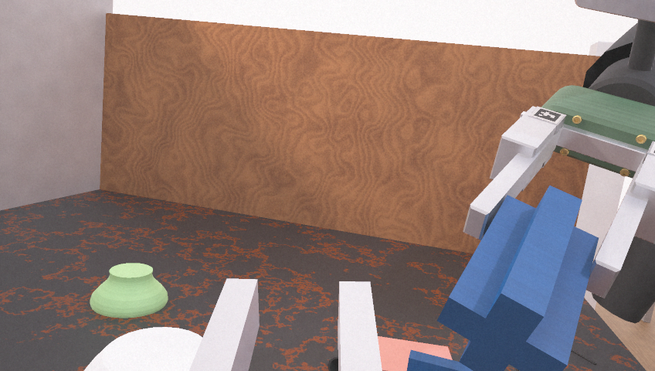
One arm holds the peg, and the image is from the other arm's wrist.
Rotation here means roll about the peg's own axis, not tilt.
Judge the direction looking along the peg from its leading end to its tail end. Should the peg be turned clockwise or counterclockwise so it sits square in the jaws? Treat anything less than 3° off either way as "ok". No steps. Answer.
Counterclockwise
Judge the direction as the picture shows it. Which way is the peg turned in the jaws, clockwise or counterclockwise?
Clockwise
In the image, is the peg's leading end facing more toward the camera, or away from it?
Toward
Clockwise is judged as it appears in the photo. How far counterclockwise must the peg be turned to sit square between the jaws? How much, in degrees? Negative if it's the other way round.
7
